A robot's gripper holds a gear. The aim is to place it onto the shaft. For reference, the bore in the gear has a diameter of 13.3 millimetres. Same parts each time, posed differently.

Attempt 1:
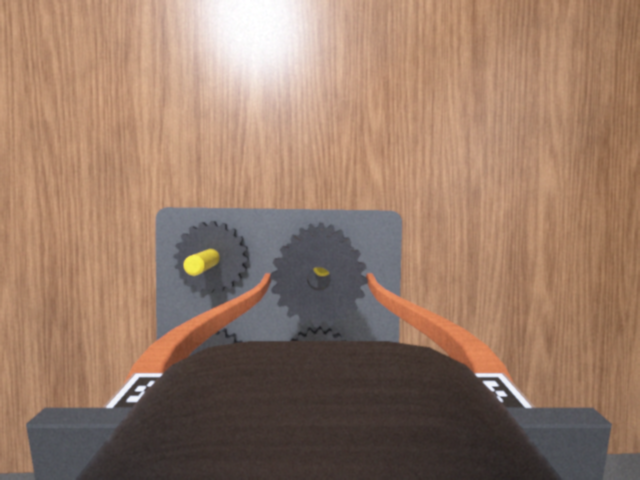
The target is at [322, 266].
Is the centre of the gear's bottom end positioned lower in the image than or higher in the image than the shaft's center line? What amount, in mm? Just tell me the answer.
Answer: 2.5 mm lower

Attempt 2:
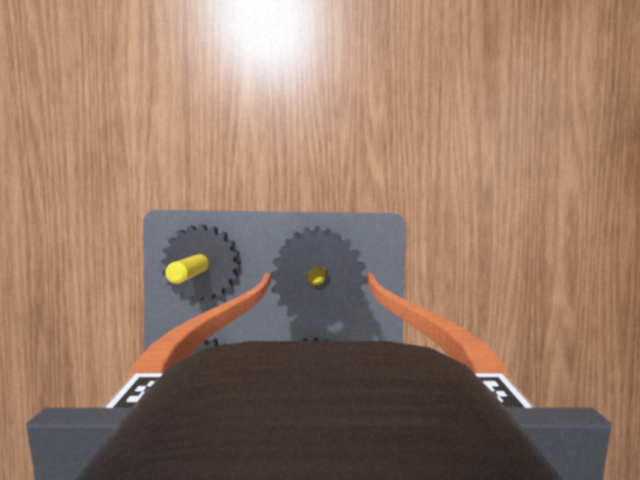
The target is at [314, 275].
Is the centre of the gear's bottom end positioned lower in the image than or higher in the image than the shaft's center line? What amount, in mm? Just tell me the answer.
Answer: 0.4 mm lower

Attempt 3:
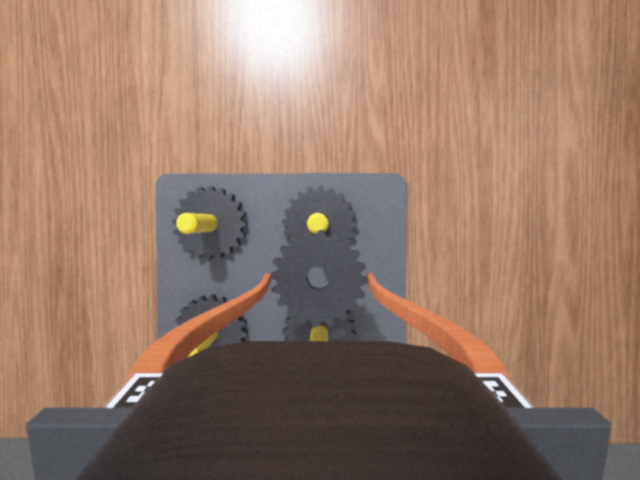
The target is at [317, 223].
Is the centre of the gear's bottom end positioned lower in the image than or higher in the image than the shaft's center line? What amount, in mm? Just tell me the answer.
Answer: 30.7 mm lower

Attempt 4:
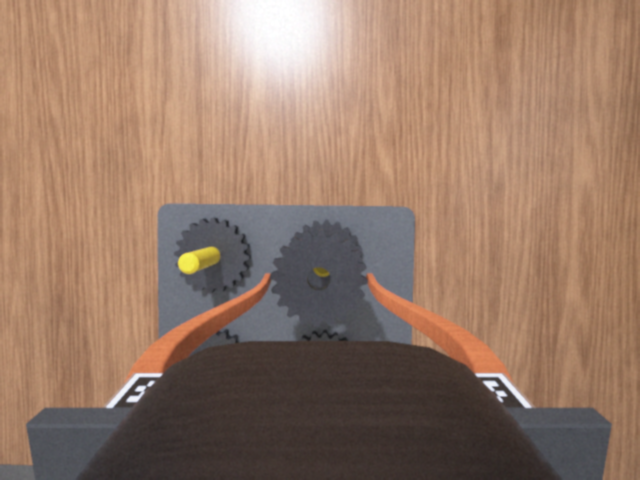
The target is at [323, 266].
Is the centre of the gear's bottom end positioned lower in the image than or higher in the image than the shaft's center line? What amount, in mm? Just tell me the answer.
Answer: 5.0 mm lower

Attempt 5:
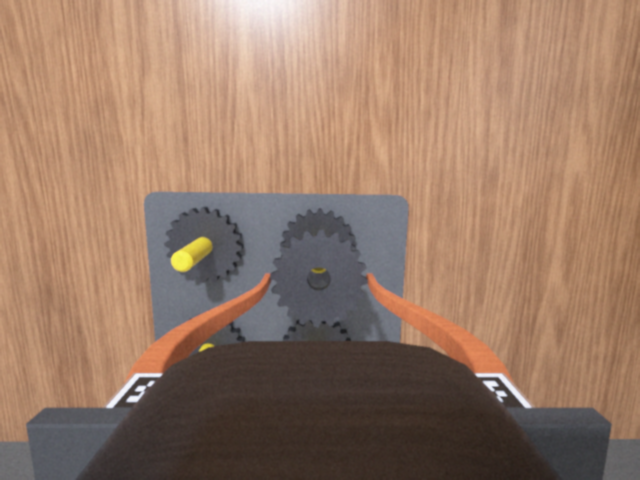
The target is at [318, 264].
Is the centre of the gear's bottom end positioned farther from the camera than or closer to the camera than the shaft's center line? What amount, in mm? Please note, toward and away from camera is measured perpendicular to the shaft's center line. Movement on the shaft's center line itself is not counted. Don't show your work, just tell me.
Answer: 5.6 mm farther

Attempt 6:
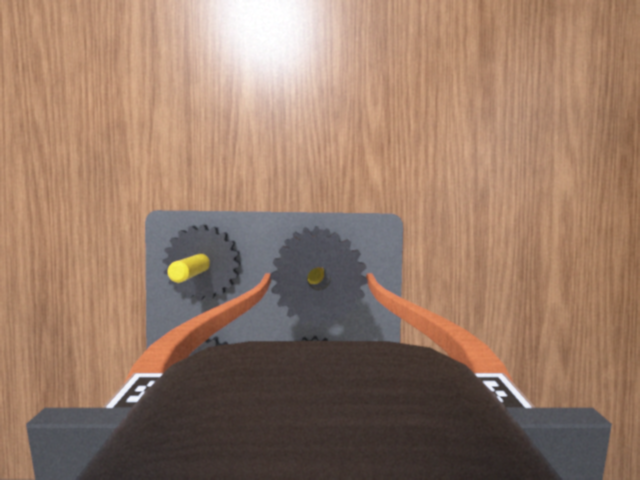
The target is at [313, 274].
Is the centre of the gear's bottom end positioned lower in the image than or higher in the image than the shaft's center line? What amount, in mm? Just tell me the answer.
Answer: 0.1 mm lower

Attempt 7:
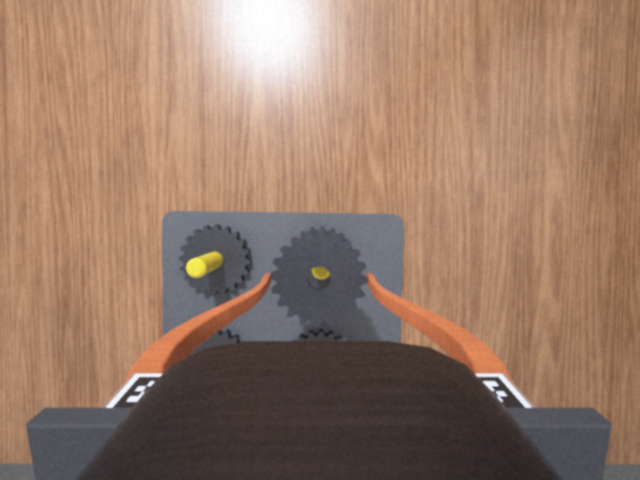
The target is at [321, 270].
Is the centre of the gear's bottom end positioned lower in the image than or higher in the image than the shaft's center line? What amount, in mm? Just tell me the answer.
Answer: 0.1 mm higher
